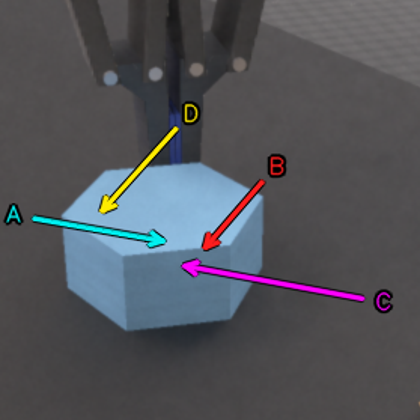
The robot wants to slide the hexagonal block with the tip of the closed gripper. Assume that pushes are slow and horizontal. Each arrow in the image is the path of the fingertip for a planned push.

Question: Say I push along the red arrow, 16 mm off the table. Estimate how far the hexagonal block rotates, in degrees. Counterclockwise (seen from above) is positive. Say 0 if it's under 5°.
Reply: -32
